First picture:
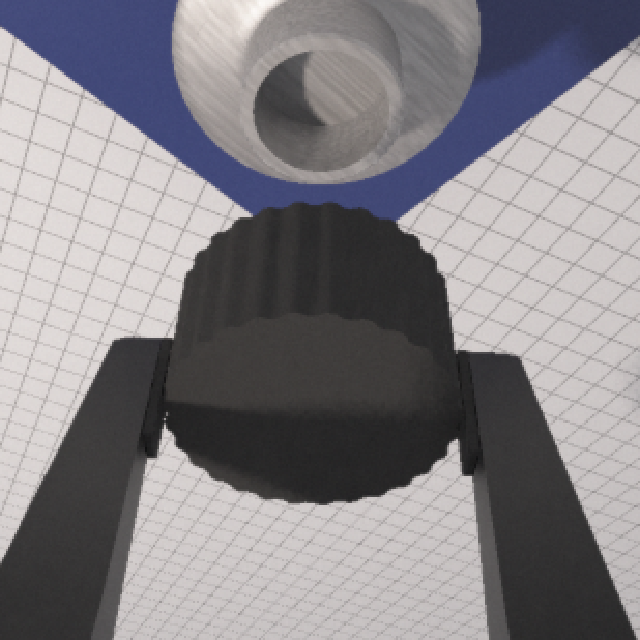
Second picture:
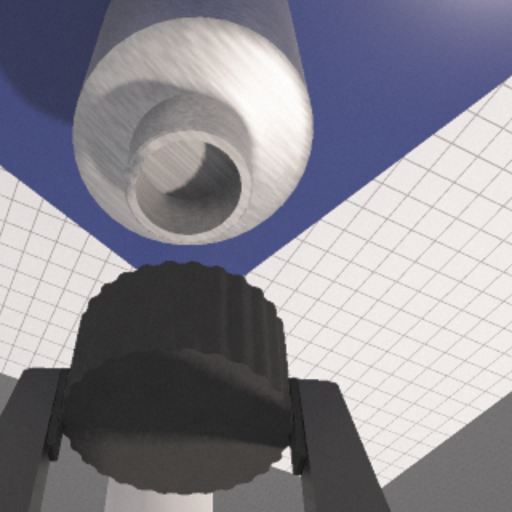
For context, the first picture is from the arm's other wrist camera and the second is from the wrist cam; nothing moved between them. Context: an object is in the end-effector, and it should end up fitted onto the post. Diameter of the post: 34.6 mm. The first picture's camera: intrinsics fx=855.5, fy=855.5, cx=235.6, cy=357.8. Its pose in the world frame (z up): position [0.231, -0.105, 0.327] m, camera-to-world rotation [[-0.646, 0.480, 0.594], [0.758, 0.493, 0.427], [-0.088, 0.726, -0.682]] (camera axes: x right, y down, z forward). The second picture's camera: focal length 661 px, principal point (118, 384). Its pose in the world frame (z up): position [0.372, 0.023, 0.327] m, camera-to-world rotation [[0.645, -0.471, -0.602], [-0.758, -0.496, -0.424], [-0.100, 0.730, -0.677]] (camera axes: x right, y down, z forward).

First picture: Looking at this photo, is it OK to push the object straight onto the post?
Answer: Yes. It's lined up and straight, so guide it straight on.
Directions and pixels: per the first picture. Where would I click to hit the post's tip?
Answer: (320, 114)
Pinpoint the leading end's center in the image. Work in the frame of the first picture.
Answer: (313, 309)
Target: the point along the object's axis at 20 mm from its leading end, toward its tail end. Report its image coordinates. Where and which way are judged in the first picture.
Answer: (310, 404)
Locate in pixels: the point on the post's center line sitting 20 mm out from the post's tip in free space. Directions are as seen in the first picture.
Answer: (318, 169)
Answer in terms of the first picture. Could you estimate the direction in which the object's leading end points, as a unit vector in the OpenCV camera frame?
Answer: [0.08, -0.72, 0.69]
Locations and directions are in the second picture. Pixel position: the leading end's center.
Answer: (180, 343)
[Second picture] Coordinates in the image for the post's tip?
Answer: (187, 190)
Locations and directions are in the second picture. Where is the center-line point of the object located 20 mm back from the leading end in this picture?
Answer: (175, 417)
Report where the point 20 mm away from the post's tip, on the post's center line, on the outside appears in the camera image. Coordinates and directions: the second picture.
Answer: (185, 233)
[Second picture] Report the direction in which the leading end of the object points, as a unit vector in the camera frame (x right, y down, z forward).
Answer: [0.11, -0.73, 0.67]
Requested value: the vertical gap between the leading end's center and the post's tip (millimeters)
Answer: 59.6 mm
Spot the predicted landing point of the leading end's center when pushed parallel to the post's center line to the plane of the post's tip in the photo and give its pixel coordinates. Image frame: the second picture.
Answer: (188, 191)
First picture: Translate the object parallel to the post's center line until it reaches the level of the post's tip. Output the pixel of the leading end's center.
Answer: (320, 113)
